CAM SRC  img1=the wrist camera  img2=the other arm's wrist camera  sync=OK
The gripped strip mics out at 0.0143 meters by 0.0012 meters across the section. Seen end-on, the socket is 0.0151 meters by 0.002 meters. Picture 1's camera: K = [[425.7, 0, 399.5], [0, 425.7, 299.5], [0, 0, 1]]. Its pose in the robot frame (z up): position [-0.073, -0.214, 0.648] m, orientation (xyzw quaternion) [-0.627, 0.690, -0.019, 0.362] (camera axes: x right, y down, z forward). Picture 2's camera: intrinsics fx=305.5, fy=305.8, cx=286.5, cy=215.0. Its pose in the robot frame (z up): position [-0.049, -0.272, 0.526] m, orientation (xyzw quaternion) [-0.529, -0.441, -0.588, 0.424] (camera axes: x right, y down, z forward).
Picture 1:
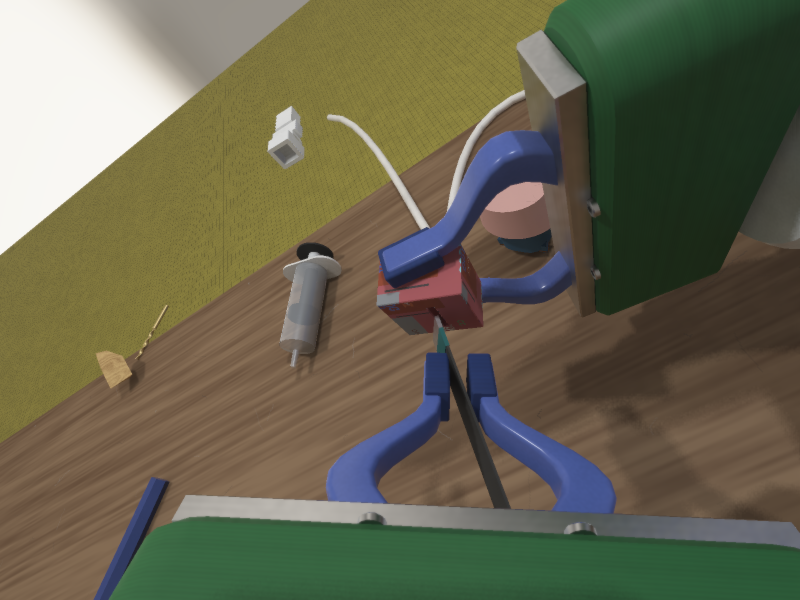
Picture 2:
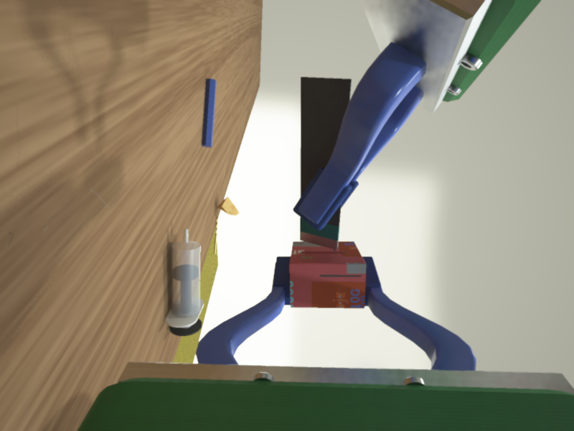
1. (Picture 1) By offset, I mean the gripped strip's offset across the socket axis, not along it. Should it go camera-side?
Yes.

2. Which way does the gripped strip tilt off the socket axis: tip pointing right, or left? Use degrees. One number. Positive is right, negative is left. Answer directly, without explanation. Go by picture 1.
-18

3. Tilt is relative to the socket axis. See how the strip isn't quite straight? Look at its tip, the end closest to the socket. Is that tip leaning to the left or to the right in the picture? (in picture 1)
Left

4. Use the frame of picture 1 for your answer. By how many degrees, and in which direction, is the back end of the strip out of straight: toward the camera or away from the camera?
8°, toward the camera

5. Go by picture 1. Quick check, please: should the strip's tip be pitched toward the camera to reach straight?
Yes

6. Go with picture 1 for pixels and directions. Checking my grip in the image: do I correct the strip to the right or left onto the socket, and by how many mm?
Right, 1 mm

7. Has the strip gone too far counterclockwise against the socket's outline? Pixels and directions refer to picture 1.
No
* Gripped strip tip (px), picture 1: (435, 328)
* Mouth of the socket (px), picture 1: (438, 317)
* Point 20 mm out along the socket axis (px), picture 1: (438, 383)
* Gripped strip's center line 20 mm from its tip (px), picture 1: (457, 388)
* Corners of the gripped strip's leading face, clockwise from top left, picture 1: (434, 316), (438, 315), (436, 339), (432, 340)
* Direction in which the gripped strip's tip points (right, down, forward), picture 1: [-0.26, -0.80, 0.54]
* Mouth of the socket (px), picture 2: (322, 252)
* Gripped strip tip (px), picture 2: (318, 244)
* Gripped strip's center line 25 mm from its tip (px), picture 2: (321, 182)
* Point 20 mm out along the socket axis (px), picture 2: (323, 197)
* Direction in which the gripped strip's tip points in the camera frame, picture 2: [0.02, 0.85, 0.52]
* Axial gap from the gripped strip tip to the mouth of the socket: 3 mm
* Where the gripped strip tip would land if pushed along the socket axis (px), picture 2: (318, 251)
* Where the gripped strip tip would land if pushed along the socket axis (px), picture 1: (435, 320)

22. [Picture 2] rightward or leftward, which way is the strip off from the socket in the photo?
leftward

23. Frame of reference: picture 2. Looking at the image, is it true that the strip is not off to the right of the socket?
Yes
